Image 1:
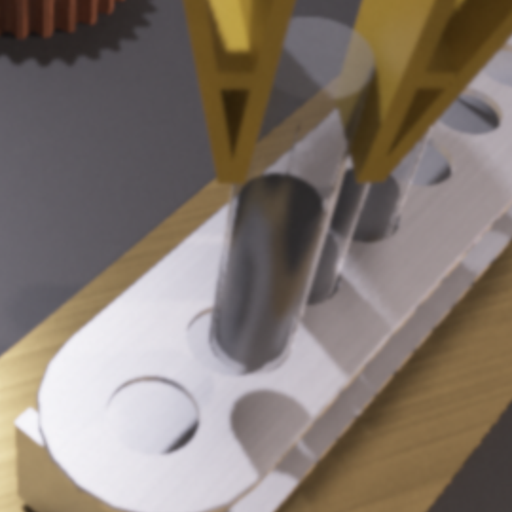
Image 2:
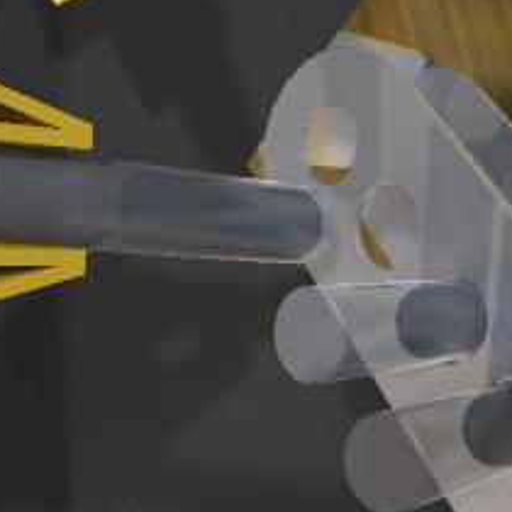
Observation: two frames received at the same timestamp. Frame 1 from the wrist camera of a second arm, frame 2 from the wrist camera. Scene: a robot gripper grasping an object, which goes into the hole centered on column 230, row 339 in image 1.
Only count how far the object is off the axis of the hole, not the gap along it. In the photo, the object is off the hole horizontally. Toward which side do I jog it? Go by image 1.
The left side
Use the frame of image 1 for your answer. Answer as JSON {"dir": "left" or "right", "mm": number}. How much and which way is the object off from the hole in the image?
{"dir": "right", "mm": 3}
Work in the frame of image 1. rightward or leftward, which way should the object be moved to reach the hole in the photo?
leftward
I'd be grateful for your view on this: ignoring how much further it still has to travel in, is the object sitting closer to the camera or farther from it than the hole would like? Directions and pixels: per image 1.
closer
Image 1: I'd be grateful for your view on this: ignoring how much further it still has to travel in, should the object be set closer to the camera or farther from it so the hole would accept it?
farther
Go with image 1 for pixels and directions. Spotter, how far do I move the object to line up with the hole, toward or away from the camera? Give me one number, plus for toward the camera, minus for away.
-7 mm
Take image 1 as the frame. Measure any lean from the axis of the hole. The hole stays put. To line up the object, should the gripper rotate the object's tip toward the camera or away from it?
Rotate the tip 5° toward the camera.
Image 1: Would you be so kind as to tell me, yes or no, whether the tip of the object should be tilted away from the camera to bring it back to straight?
No
